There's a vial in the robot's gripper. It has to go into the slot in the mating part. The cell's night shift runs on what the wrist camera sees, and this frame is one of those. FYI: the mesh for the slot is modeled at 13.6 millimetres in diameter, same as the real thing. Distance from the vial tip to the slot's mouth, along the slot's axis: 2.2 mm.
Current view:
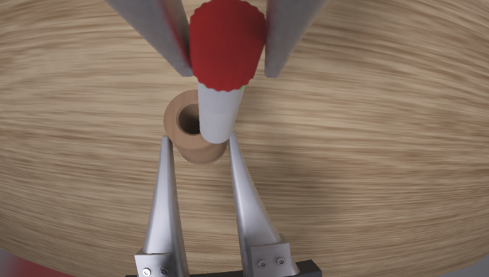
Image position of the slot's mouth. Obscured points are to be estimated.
(194, 117)
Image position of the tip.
(216, 128)
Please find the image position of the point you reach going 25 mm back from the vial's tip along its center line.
(219, 99)
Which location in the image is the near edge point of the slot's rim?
(198, 132)
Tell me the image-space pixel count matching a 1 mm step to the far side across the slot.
2.3
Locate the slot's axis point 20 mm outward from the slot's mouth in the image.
(186, 94)
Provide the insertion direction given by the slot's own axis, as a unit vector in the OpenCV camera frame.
[-0.10, 0.34, 0.93]
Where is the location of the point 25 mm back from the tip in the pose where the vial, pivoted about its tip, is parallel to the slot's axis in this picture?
(211, 99)
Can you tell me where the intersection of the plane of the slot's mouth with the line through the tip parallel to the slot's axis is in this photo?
(216, 130)
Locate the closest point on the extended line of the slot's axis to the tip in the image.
(193, 115)
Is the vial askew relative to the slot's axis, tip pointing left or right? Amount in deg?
6° left
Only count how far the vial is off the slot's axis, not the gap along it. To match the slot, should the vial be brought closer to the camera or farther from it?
Farther
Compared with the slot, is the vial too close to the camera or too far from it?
Too close
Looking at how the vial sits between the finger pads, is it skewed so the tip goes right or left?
left
